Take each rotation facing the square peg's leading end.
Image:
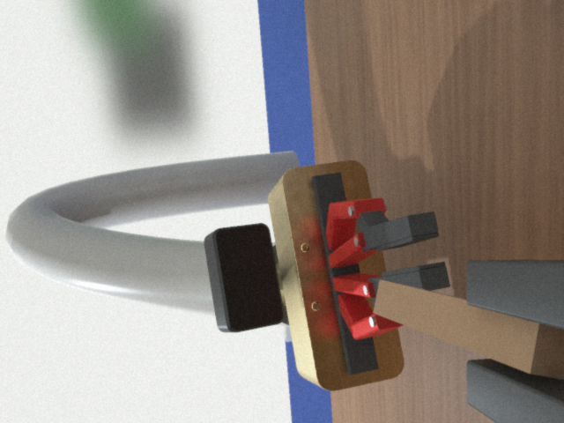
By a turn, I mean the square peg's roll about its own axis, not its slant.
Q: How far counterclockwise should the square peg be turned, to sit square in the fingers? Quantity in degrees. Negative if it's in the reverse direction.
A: -12
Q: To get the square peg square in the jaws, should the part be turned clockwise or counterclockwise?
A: Clockwise
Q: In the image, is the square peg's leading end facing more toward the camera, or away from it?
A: Away
